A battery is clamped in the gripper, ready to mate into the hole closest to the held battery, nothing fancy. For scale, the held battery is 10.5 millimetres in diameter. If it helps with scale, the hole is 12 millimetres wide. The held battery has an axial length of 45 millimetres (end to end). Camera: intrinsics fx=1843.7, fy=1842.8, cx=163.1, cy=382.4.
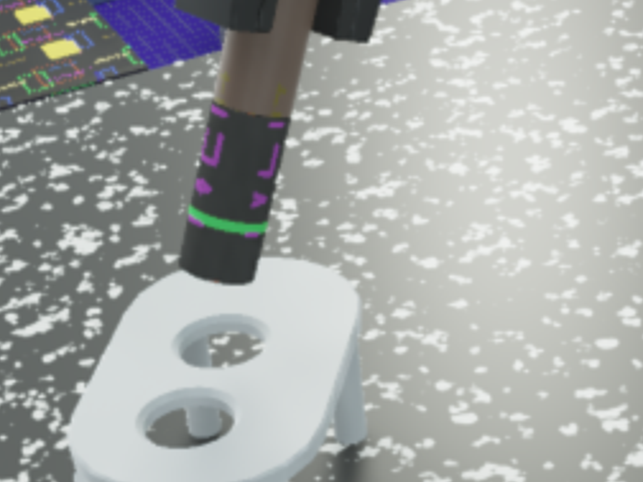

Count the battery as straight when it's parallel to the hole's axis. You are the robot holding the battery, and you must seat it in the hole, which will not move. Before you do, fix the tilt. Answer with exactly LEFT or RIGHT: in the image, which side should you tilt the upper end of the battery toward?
LEFT
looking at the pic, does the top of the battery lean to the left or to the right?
right
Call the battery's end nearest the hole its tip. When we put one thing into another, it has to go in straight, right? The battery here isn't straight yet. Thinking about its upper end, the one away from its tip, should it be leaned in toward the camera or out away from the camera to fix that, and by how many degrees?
In toward the camera, 14 degrees.
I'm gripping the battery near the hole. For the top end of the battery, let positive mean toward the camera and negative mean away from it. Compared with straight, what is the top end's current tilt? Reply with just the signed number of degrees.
-14
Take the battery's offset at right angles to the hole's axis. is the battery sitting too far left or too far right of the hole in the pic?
too far right
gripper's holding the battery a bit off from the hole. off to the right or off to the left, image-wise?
to the right
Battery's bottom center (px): (215, 274)
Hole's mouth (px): (221, 340)
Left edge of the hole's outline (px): (177, 347)
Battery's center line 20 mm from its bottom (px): (247, 128)
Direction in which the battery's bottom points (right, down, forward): [-0.20, 0.93, 0.32]
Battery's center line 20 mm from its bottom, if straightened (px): (195, 139)
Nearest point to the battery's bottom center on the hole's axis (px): (211, 276)
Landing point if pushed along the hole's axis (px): (225, 338)
